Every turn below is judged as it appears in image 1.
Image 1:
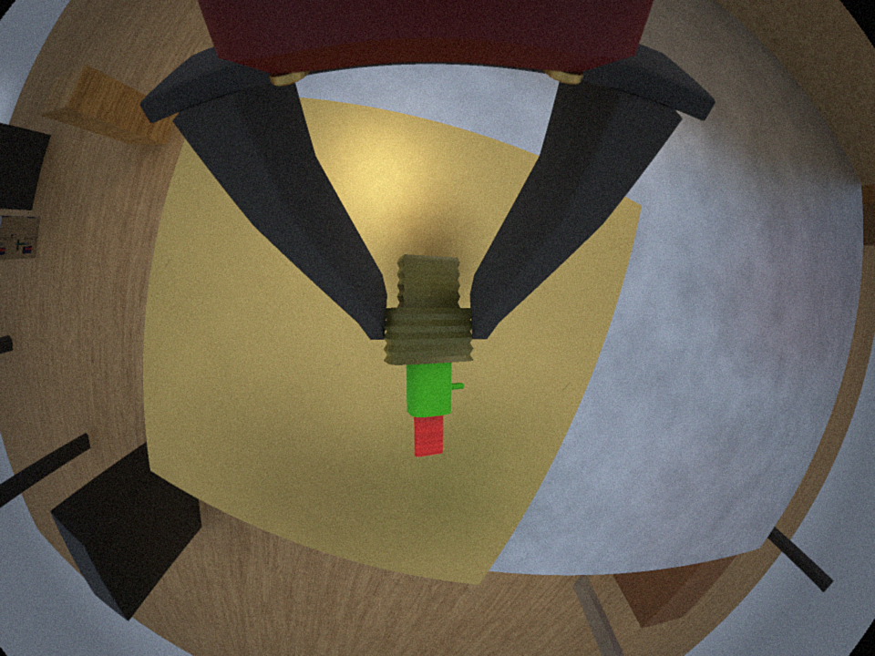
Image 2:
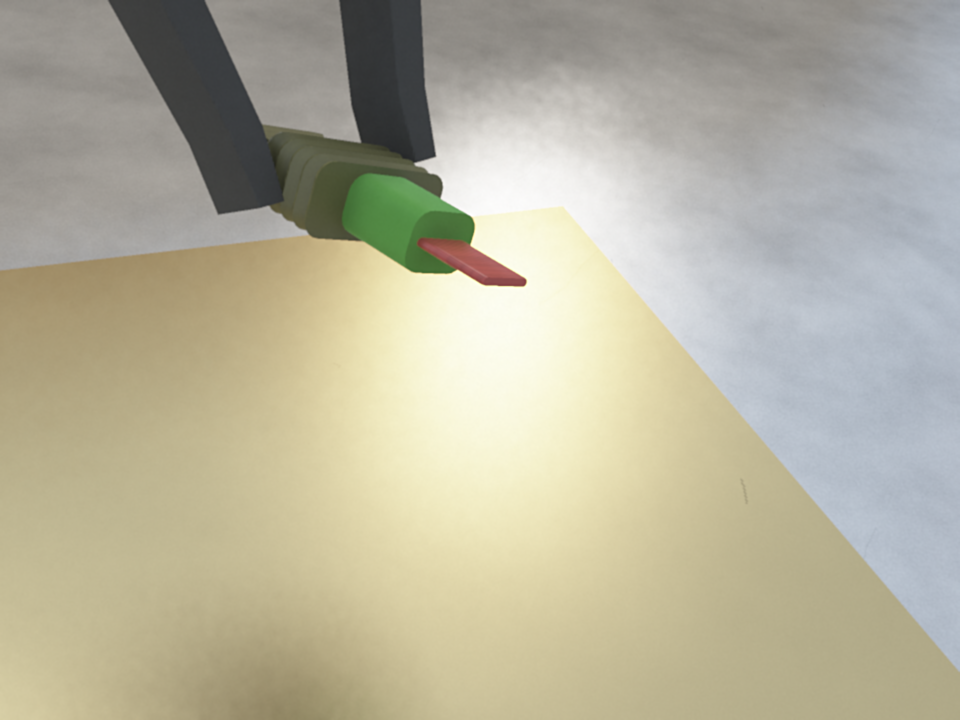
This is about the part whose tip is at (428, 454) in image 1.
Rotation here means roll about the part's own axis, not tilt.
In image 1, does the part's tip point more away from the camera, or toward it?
away

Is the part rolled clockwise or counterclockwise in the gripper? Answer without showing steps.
counterclockwise
